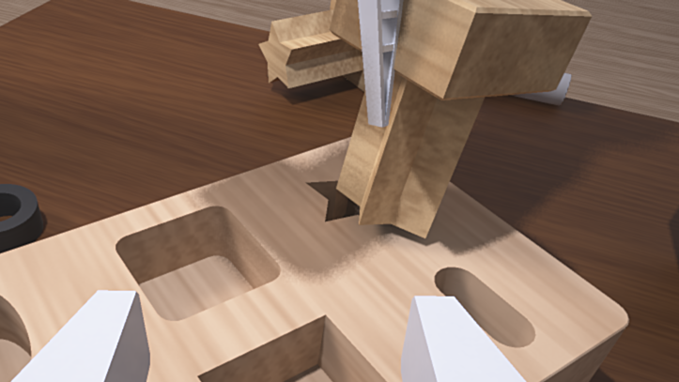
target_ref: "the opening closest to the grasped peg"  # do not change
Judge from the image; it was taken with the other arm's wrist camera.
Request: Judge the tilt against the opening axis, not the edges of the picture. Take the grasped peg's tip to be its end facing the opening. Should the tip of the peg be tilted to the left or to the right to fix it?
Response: The tip should be tilted to the right.

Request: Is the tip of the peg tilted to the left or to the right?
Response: The tip is tilted to the left.

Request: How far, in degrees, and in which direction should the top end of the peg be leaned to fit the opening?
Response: 6.5° to the left

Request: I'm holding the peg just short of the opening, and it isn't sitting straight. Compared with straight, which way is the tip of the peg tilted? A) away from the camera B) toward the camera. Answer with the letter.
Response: B

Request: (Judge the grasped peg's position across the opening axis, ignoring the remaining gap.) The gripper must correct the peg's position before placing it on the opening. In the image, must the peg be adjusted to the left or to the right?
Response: To the left

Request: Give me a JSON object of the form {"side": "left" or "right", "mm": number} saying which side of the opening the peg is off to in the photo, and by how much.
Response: {"side": "right", "mm": 11}

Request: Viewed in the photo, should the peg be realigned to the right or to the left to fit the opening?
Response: Left

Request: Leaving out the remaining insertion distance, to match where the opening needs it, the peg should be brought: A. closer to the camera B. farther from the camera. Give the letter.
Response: B
